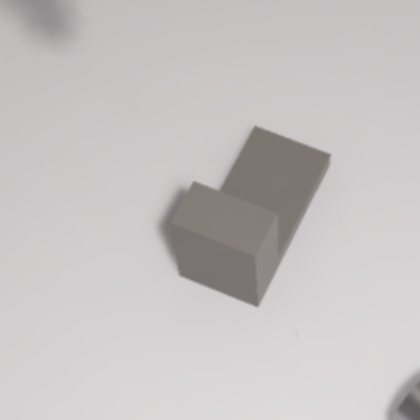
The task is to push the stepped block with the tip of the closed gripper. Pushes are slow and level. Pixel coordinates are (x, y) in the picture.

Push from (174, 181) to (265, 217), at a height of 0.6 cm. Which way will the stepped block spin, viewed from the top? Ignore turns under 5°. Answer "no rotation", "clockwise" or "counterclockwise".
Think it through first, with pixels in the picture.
In the picture, it goes mostly right.
The center of mass is at (240, 228). Projected to the push's height, it's at (241, 242).
The push's line passes above the center of mass.
Pushing right, above the center of mass, turns it clockwise.
Answer: clockwise
